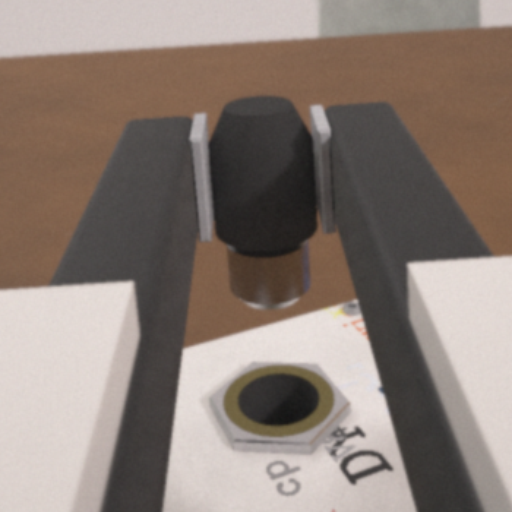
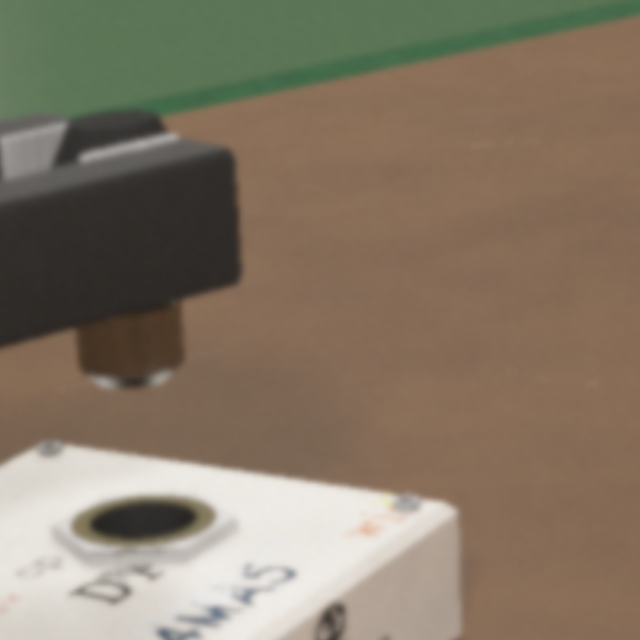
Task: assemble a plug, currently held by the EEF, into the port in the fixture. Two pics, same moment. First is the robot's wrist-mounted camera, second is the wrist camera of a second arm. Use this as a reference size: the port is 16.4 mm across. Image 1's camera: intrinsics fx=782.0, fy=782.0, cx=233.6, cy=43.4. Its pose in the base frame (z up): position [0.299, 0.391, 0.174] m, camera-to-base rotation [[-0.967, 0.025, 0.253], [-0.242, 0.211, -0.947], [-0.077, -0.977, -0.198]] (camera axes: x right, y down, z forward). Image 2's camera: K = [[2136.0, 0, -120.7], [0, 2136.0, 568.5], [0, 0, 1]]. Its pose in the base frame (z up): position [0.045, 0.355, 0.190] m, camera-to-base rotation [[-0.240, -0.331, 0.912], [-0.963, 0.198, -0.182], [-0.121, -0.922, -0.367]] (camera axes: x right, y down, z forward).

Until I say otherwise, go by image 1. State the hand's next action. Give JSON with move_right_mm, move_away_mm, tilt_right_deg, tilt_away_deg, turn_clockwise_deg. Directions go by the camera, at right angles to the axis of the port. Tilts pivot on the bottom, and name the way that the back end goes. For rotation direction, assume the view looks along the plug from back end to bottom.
{"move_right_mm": 0.0, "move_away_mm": -0.2, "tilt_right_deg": 0, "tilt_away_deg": 0, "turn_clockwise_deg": 0}
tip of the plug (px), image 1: [270, 294]
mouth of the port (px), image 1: [278, 398]
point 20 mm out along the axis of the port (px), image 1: [271, 307]
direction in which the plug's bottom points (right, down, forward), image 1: [0.07, 0.98, 0.20]
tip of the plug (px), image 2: [132, 377]
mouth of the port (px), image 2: [143, 520]
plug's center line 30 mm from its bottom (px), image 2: [116, 175]
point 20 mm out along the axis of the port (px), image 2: [132, 394]
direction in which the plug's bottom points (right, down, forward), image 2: [0.12, 0.92, 0.37]
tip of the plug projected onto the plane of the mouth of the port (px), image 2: [144, 520]
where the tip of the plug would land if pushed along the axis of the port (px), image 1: [278, 397]
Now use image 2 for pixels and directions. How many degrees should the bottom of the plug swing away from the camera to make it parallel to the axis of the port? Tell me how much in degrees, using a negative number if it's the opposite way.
-0.3
